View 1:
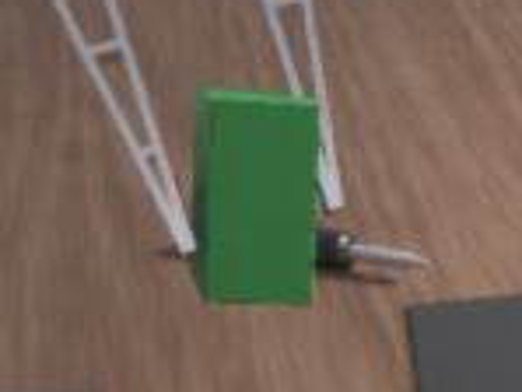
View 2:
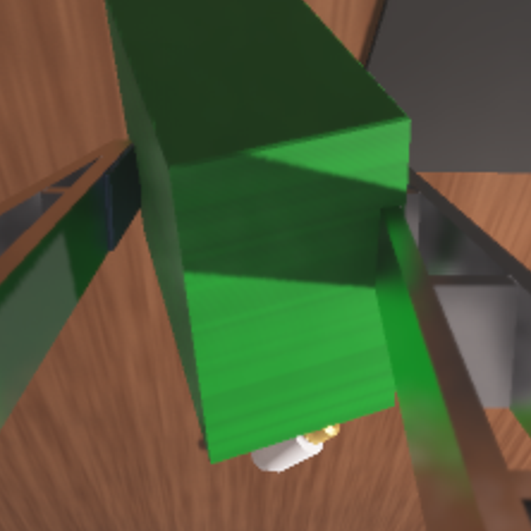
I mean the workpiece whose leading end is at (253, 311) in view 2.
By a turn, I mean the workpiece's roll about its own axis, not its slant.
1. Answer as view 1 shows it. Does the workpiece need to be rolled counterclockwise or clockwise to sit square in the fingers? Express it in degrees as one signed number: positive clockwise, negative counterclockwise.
-19
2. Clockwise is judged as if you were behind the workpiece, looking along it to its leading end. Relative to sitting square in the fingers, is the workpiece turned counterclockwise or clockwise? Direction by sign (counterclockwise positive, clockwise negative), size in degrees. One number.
19
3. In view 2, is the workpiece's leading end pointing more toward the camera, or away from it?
Away
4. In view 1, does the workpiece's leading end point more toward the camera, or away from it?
Toward
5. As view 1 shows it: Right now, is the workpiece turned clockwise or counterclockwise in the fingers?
Clockwise
